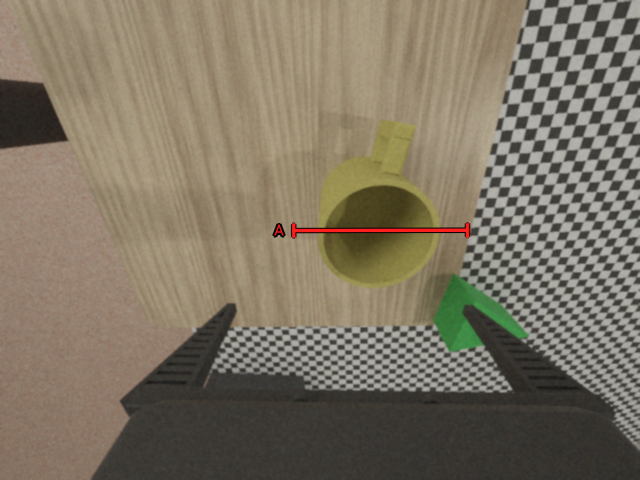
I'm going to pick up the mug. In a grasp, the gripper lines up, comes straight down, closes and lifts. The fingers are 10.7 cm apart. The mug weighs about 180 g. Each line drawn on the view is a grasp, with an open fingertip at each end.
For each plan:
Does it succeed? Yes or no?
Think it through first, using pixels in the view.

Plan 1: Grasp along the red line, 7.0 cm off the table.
Open fingertips: (293, 230) and (467, 230)
Way in: clear.
The fingers overlap it by 0.7 cm from their tips.
Width at the pads: 7.1 cm
Once gripped, the pads press on it about 5° from head-on.
Weight: about 180 g
Center of mass: (369, 205), 0.3 cm horizontally from the middle of where it's gripped
The pads can hold that.
Answer: Yes
